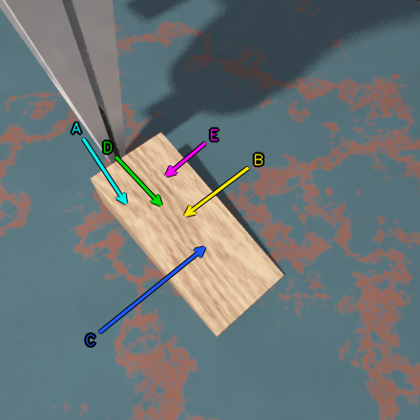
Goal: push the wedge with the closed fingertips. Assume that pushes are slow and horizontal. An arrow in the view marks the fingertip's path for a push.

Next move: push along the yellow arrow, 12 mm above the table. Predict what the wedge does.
It slides, and turns clockwise by about 10° (seen from above).
